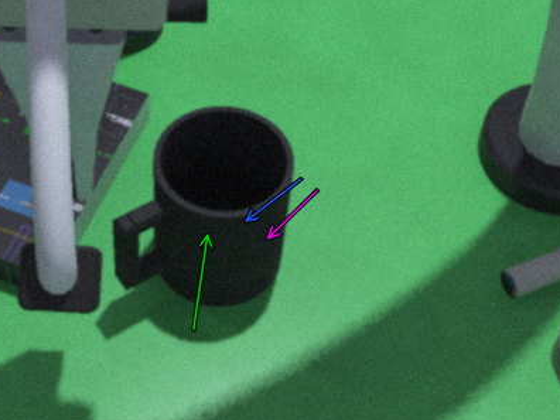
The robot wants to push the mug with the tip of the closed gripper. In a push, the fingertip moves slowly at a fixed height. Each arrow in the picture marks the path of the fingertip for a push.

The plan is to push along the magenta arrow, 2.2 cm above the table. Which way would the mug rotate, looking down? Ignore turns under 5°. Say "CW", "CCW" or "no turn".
CW
